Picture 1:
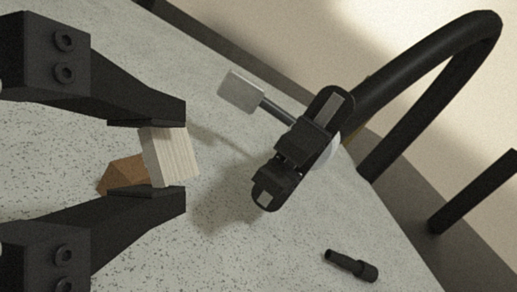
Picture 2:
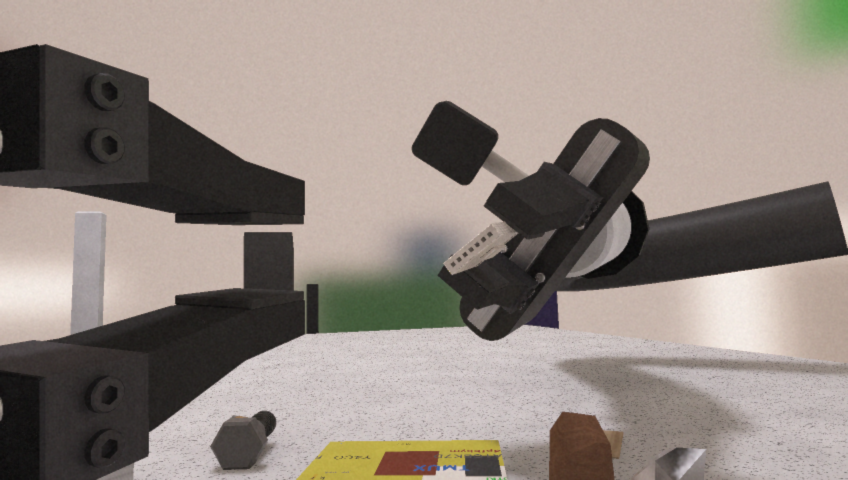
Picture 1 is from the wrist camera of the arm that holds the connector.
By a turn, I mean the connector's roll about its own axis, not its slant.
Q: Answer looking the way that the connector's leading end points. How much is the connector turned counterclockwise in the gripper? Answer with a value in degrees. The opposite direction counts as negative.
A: 16
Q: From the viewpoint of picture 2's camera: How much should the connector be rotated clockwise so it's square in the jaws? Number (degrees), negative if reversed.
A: -16
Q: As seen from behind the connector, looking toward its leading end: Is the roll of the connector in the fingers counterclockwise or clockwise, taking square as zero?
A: Counterclockwise
